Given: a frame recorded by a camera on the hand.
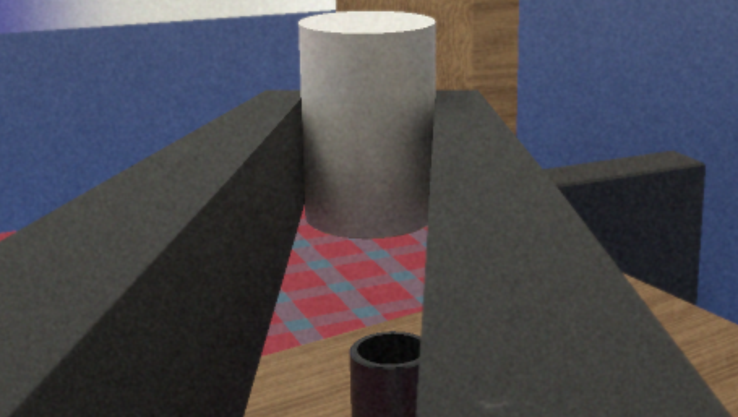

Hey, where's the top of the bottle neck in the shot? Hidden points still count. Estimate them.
x=391, y=348

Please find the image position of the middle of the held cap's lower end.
x=370, y=217

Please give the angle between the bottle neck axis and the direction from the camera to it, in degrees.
64°

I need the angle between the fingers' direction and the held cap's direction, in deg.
90°

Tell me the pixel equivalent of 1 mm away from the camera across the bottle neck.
3.6

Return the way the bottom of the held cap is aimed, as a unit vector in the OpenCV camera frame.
[0.00, 0.96, 0.27]

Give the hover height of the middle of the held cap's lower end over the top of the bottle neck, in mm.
18.5 mm

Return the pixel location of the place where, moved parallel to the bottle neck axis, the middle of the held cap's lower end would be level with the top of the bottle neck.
x=373, y=360

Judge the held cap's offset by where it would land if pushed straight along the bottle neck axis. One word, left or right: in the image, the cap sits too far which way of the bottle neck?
left

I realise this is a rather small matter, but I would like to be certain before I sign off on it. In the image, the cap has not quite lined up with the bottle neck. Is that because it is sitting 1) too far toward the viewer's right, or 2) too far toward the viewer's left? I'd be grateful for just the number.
2

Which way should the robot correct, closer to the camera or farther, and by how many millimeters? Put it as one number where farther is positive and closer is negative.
+3.0 mm

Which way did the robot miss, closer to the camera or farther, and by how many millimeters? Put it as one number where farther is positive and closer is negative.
-3.0 mm
